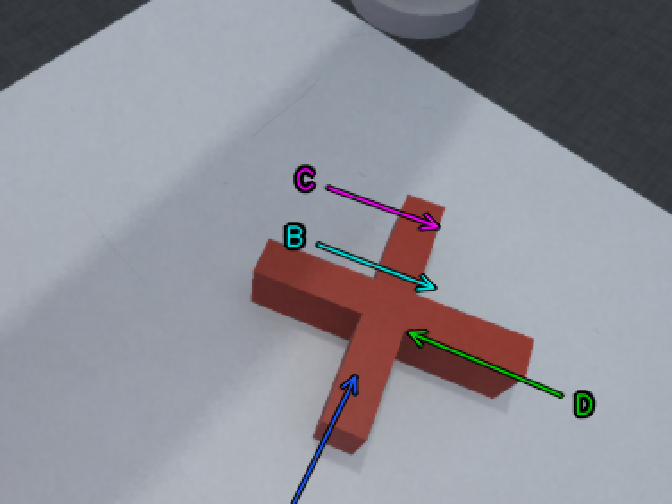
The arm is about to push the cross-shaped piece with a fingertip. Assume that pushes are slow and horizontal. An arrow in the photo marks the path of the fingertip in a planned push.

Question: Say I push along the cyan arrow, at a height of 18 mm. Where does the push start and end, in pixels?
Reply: From (318, 244) to (433, 287)

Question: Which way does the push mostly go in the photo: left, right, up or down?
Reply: right

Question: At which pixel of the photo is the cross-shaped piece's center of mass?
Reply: (381, 318)

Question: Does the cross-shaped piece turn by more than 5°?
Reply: Yes.
